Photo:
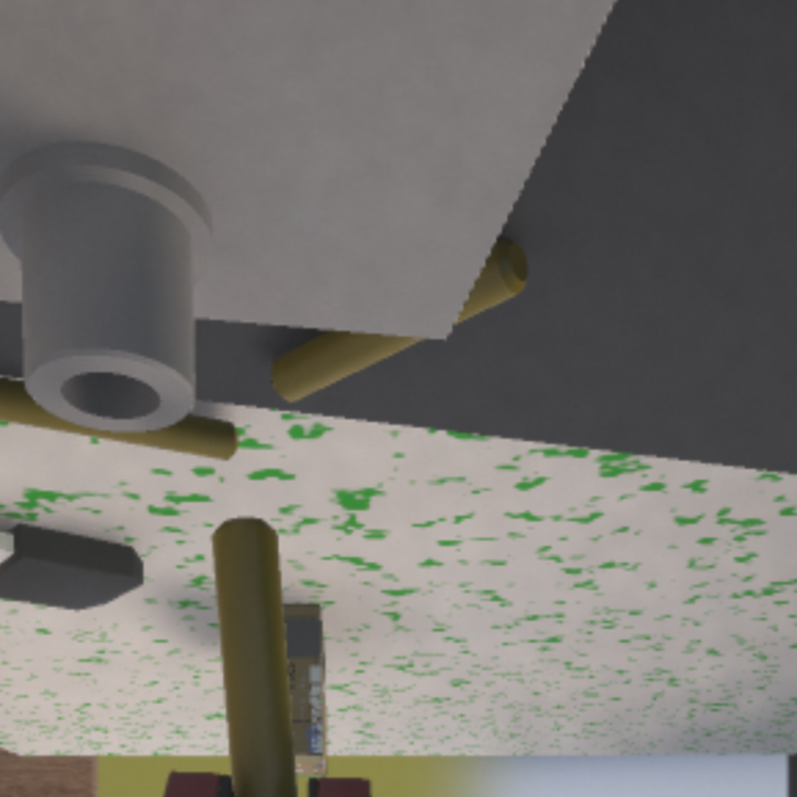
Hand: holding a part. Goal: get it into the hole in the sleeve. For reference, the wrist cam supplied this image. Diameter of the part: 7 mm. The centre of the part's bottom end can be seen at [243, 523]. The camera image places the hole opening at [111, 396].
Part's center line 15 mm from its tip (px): [255, 667]
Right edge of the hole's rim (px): [160, 400]
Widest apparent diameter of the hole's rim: 100 px
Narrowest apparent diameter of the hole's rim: 45 px
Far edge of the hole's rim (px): [115, 418]
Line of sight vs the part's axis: 74.3 deg
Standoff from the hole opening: 9.4 mm
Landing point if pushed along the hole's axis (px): [242, 433]
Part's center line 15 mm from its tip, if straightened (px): [245, 666]
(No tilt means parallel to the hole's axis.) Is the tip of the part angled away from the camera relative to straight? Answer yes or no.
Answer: no
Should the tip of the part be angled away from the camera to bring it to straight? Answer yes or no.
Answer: yes
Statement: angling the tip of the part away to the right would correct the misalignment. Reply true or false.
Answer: true
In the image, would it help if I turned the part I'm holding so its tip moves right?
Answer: Yes
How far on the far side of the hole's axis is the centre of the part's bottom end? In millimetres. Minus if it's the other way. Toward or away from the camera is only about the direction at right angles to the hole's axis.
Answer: 6.1
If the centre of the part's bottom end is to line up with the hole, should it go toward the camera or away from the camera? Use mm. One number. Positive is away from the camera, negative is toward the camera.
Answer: -6.1
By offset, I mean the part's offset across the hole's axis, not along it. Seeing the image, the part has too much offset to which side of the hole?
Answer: The right
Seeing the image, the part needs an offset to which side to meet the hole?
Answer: The left
